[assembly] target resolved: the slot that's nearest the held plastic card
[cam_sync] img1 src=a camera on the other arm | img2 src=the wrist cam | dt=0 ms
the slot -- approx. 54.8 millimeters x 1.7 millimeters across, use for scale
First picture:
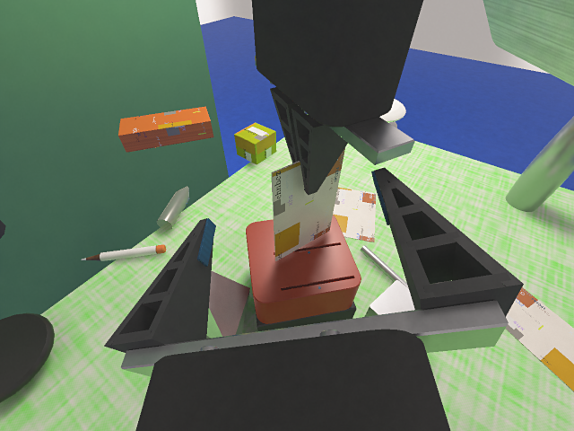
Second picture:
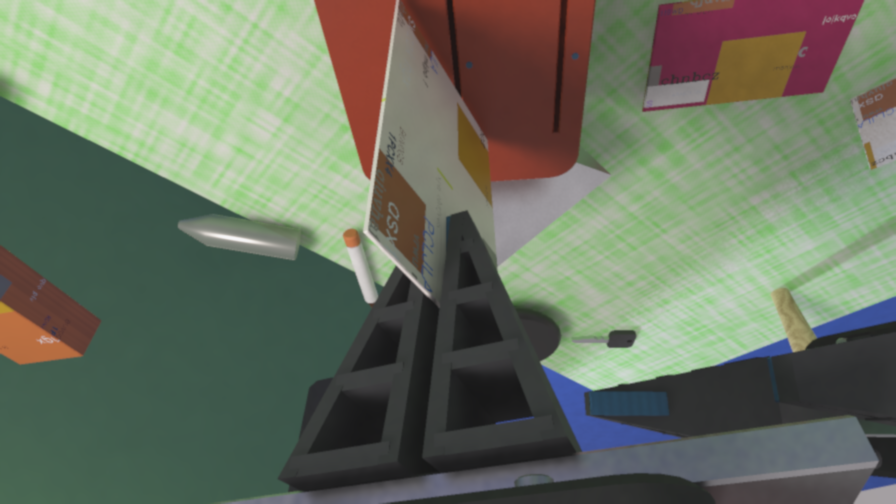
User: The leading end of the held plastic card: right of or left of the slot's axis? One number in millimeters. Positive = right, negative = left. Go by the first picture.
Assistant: -3.6
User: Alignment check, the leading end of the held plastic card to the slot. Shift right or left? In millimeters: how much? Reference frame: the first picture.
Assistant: Right, 3.6 mm
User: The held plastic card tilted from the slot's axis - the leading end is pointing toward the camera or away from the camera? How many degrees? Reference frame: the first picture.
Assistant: Away, 1°
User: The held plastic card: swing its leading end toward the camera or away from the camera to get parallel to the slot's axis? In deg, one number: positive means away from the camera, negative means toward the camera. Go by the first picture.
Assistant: -1
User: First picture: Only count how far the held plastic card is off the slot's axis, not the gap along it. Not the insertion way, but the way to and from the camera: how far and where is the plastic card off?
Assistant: 1.9 mm too far from the camera
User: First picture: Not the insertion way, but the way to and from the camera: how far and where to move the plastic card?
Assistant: 1.9 mm closer to the camera
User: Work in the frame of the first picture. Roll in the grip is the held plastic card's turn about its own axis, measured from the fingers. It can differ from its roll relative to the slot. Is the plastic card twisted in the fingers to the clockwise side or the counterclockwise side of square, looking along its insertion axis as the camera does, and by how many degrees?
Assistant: the counterclockwise side, 7 degrees
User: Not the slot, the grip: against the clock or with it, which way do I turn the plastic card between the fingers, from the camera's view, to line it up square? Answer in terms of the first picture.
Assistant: with
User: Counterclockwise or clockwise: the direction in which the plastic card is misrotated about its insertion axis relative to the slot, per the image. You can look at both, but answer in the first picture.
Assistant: counterclockwise
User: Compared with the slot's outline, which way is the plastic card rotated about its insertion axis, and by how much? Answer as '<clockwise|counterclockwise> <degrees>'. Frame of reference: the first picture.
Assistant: counterclockwise 24
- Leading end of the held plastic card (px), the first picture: (303, 245)
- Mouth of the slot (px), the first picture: (307, 248)
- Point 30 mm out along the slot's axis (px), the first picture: (310, 223)
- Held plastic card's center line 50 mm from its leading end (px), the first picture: (307, 200)
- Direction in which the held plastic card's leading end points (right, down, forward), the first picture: [0.00, 0.68, 0.73]
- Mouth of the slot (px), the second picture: (455, 65)
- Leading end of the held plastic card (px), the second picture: (447, 77)
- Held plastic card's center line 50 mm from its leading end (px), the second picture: (446, 189)
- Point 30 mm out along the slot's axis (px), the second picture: (455, 125)
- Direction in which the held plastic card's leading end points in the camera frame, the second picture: [0.00, -0.76, 0.65]
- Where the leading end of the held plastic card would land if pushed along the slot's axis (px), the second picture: (447, 75)
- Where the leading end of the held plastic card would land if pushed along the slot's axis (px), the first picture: (303, 246)
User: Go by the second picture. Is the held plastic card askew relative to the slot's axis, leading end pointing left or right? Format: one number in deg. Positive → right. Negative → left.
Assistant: -1
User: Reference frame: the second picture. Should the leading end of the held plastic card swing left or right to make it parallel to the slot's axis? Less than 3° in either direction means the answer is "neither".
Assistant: neither
